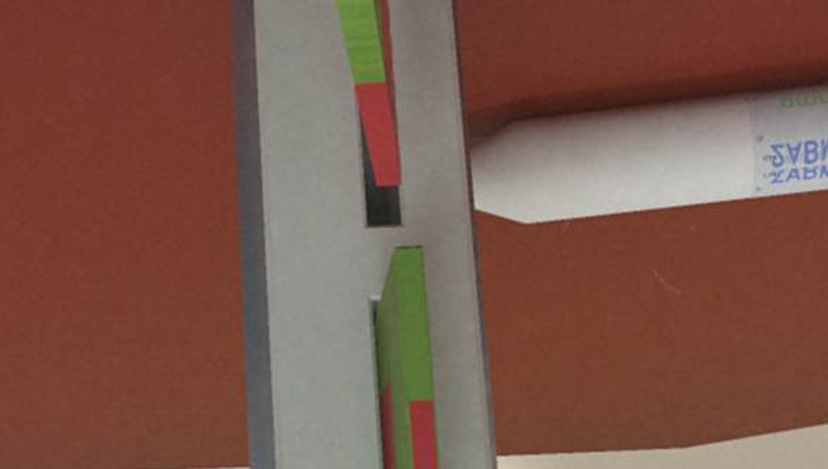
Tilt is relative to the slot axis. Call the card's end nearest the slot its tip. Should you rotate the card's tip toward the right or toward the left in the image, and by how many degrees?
Toward the left, 8°
